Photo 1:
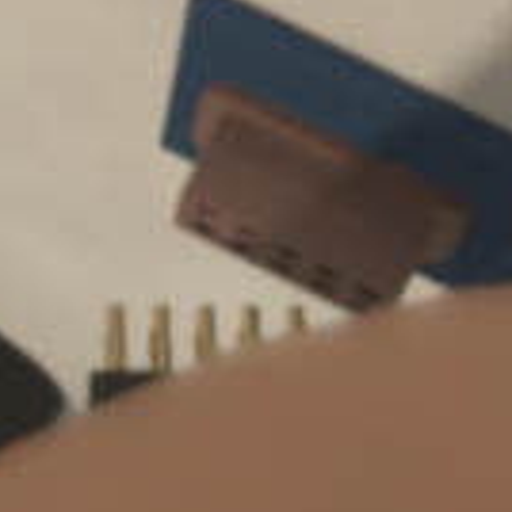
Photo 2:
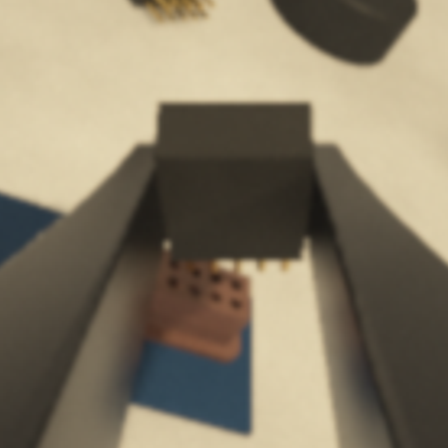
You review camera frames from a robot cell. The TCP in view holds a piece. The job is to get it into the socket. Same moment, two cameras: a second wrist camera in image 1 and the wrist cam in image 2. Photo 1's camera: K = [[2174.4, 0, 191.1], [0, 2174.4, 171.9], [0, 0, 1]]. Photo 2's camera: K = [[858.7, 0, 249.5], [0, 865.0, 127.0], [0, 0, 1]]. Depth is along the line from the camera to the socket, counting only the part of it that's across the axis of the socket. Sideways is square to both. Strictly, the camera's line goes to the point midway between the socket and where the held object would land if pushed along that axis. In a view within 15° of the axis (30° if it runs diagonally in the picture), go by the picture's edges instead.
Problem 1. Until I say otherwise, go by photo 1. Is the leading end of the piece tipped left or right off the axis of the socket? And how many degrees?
Left, 26°

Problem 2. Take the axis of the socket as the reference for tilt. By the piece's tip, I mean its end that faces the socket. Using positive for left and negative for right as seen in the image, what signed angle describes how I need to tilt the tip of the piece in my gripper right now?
-26°

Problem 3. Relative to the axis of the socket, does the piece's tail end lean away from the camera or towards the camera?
Towards

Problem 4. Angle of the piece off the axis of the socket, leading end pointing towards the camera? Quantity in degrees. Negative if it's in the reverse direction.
-18

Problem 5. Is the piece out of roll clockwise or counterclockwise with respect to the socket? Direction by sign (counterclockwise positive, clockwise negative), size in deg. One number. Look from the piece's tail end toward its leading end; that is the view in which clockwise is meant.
4

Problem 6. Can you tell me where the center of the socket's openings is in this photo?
[284, 260]

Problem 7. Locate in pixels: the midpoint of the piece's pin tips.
[203, 320]

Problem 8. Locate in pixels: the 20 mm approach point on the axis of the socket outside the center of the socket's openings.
[171, 480]

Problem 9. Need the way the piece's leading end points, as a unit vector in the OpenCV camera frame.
[-0.04, -0.80, 0.59]

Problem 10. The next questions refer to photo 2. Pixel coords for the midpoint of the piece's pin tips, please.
[237, 257]

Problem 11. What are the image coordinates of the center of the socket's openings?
[195, 279]

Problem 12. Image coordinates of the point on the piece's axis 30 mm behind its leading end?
[234, 146]

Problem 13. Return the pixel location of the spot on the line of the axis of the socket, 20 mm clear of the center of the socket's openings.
[256, 196]

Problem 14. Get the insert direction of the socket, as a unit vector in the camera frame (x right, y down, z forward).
[-0.46, 0.68, 0.57]

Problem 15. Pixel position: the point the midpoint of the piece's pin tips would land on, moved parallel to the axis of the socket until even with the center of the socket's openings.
[215, 285]

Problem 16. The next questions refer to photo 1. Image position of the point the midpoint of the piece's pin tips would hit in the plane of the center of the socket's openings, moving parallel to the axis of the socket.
[245, 241]

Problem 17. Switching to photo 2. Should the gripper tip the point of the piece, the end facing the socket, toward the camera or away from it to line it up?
Toward the camera

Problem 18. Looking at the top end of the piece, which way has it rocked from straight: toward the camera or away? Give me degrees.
Toward the camera, 27°
